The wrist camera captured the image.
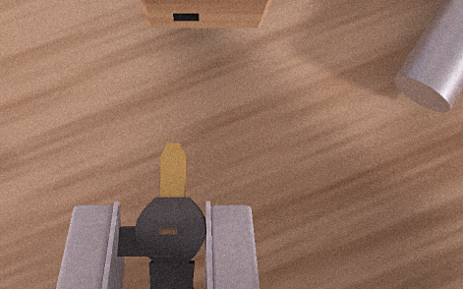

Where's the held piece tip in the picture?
(173, 143)
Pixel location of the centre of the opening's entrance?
(186, 17)
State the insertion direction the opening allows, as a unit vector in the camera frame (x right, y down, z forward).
[0.00, -0.94, 0.34]
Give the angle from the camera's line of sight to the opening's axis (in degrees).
72°
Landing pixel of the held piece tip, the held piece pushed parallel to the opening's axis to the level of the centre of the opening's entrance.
(174, 26)
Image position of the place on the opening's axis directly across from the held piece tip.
(185, 139)
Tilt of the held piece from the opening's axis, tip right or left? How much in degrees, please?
0°
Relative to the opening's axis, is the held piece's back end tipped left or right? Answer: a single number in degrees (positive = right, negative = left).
0
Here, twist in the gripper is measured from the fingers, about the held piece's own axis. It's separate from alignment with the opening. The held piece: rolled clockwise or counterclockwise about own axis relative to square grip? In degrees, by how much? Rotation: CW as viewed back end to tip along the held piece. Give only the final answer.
counterclockwise, 2°
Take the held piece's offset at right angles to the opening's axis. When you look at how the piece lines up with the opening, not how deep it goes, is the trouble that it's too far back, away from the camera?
Yes
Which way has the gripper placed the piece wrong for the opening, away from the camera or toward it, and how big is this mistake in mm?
Away from the camera, 6 mm.
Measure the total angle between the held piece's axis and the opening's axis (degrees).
1°
